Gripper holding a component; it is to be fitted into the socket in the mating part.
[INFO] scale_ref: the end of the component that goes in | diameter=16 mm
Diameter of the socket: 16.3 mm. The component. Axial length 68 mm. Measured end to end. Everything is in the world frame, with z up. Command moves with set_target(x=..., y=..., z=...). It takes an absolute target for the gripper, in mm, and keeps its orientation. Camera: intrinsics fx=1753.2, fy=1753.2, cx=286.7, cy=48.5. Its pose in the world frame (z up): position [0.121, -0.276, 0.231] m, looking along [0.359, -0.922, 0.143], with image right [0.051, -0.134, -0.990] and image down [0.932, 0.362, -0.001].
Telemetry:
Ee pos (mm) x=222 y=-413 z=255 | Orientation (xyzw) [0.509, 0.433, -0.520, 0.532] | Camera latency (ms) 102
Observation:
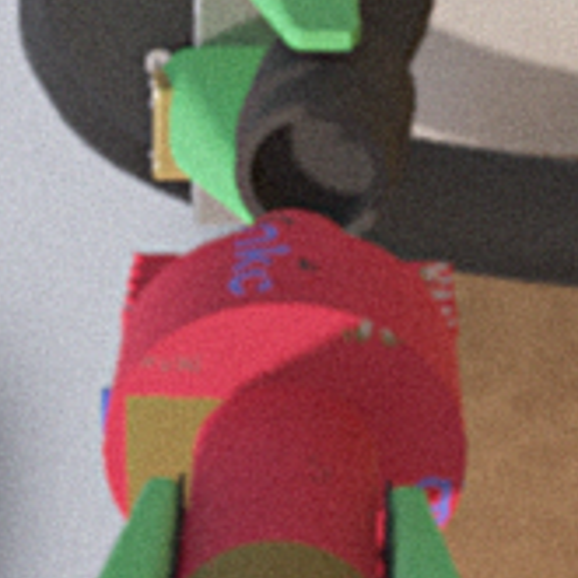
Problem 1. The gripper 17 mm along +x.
set_target(x=239, y=-413, z=255)
